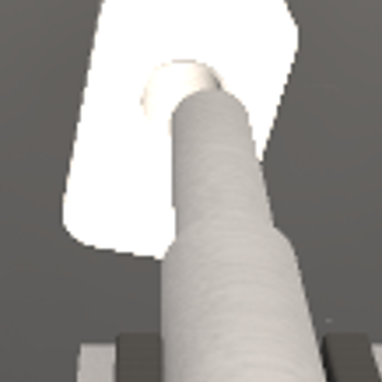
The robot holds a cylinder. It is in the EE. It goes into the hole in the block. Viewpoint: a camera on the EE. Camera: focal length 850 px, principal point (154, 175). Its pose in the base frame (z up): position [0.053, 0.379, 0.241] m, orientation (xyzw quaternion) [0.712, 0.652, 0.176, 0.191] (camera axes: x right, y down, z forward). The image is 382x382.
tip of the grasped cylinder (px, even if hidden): (209, 121)
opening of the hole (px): (183, 104)
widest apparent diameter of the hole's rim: 85 px
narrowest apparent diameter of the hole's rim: 76 px
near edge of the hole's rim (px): (178, 65)
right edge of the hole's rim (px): (225, 100)
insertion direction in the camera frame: [0.00, -0.50, 0.86]
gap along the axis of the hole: 0 mm
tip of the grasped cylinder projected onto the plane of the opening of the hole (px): (209, 121)
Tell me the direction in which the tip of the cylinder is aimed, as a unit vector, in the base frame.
[0.00, 0.00, -1.00]
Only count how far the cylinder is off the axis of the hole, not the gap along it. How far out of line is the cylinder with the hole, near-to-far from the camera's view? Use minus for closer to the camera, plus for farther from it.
+5 mm
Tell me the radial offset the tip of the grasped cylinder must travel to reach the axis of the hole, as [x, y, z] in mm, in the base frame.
[-5.3, -6.4, 0.0]
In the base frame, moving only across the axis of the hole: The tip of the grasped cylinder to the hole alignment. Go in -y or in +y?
-y
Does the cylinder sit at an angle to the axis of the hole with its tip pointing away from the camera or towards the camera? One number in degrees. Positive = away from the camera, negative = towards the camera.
0.1
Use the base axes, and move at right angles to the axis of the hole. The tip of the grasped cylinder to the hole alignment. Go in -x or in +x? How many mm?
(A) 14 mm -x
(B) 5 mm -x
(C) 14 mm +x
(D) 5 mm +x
B
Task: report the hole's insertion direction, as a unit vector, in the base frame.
[0.00, 0.00, -1.00]
